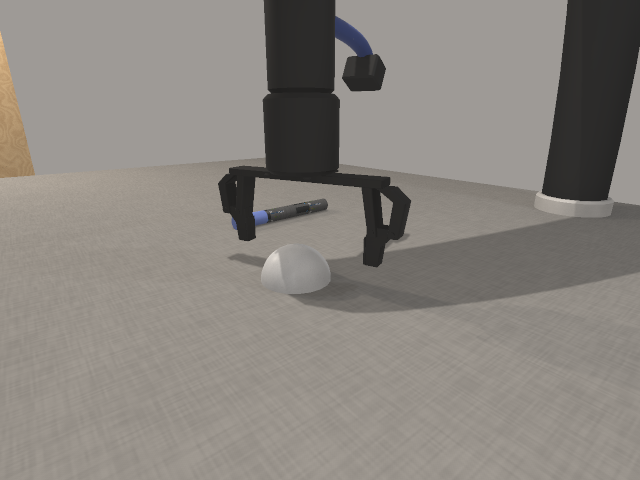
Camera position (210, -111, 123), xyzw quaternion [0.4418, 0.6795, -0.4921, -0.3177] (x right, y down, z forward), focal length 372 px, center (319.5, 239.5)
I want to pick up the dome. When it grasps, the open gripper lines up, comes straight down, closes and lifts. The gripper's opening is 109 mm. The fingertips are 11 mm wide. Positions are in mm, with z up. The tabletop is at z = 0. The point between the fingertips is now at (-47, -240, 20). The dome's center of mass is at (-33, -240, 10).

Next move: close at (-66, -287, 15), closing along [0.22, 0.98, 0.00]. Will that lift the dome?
No
